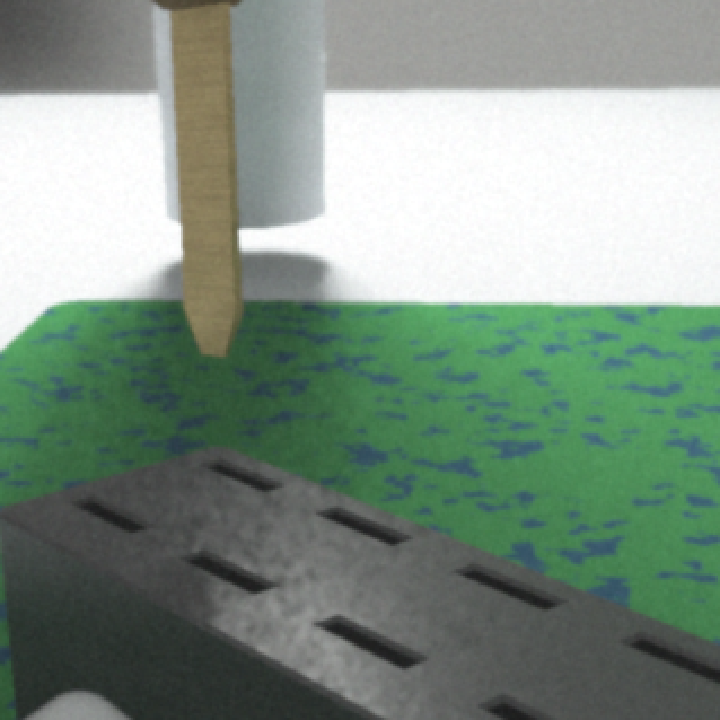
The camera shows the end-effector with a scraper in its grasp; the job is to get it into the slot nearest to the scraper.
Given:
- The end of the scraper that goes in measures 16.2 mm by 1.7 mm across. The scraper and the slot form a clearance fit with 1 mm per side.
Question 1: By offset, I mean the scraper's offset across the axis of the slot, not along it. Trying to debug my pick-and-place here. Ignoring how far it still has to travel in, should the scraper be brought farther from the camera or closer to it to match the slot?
Farther
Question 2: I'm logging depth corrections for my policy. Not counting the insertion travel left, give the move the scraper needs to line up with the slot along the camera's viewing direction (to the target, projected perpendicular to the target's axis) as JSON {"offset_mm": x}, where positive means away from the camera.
{"offset_mm": 3.0}
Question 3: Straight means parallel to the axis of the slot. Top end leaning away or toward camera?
away
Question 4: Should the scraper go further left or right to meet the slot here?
right
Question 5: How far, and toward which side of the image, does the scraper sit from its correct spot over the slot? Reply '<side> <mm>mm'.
left 4.0mm
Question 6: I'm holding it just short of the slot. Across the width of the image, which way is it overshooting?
To the left.
